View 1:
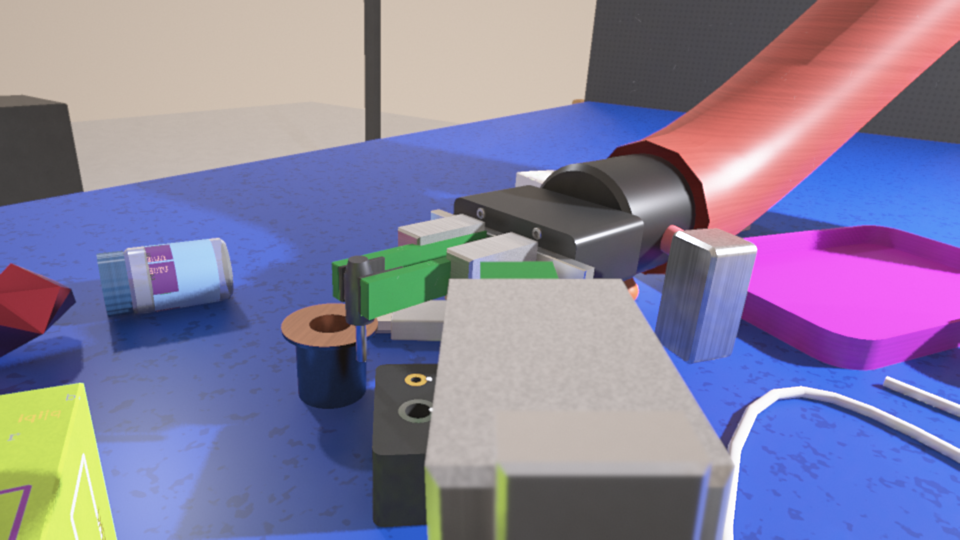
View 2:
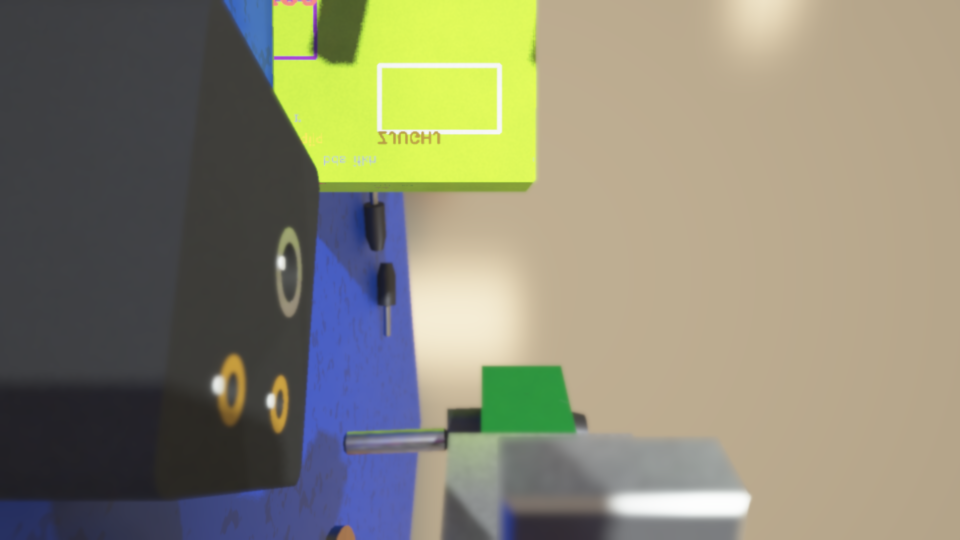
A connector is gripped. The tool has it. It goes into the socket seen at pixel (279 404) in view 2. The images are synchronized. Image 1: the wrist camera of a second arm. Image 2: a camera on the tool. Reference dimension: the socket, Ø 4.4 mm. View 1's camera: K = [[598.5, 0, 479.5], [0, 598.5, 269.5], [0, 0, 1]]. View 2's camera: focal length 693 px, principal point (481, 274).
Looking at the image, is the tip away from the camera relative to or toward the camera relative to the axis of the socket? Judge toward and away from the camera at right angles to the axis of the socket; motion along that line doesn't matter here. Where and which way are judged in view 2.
away

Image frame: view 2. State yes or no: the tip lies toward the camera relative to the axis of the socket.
no

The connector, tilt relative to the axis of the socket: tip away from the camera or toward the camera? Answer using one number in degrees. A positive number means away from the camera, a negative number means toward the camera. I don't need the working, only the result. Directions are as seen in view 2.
-1

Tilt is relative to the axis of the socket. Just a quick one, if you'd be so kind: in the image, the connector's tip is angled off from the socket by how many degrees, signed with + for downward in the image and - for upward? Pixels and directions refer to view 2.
+2°

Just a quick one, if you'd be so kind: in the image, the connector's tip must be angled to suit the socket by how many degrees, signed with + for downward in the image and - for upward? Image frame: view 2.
-2°

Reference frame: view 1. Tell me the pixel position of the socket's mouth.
(416, 379)

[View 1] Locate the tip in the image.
(361, 360)

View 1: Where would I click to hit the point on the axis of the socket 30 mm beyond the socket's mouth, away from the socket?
(417, 309)

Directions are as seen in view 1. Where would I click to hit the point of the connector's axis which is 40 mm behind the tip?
(358, 264)

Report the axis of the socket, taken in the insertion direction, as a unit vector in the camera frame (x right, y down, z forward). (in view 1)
[-0.06, 0.93, 0.37]

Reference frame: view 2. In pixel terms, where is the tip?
(344, 443)

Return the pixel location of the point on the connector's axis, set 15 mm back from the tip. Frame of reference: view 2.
(430, 439)

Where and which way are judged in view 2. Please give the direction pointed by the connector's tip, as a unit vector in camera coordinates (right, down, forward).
[-1.00, 0.03, -0.03]

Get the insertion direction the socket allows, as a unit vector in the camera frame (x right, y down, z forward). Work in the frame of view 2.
[-1.00, 0.00, 0.00]

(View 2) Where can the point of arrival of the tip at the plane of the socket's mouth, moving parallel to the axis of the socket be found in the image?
(310, 443)

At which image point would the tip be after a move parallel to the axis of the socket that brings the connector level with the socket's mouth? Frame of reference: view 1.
(362, 373)
